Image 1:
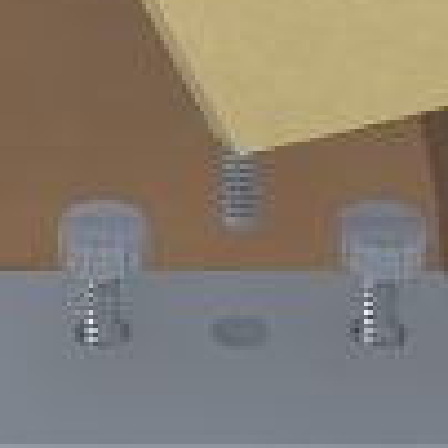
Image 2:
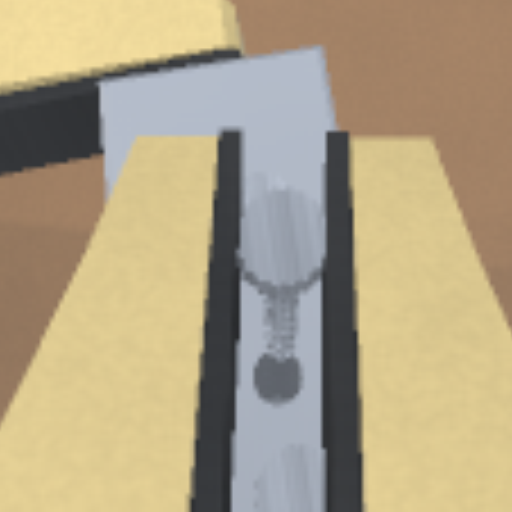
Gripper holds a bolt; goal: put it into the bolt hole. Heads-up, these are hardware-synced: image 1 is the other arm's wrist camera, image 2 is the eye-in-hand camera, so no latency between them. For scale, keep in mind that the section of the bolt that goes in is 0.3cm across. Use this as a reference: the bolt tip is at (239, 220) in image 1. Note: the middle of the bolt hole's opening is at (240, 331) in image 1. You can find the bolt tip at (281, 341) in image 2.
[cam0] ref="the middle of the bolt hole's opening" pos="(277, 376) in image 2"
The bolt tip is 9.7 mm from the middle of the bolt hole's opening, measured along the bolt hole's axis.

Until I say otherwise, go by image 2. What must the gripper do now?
It's lined up and straight, so guide it straight in.
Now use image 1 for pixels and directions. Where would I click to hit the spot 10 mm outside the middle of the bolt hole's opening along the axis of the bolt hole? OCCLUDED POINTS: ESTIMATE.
(242, 218)
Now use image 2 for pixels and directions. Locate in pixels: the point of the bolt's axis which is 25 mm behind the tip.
(282, 236)
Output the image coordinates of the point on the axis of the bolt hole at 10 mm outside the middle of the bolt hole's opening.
(278, 343)
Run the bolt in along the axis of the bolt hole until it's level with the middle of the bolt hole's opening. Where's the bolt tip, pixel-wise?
(280, 374)
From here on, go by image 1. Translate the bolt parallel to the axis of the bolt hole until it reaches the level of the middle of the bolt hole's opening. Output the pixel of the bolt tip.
(238, 329)
